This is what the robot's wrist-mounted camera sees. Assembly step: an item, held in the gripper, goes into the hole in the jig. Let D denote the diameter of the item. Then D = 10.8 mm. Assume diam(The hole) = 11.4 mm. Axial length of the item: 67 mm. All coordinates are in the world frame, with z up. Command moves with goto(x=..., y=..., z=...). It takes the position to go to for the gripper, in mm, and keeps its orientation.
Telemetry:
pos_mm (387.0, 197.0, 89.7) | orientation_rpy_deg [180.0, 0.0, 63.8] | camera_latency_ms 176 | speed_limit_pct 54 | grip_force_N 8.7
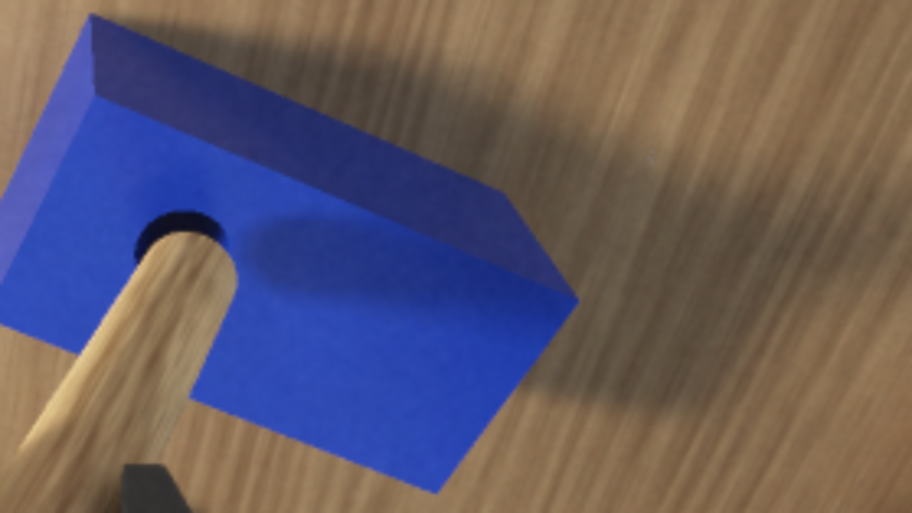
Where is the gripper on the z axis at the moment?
89.7 mm
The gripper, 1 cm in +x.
goto(x=397.0, y=197.0, z=89.7)
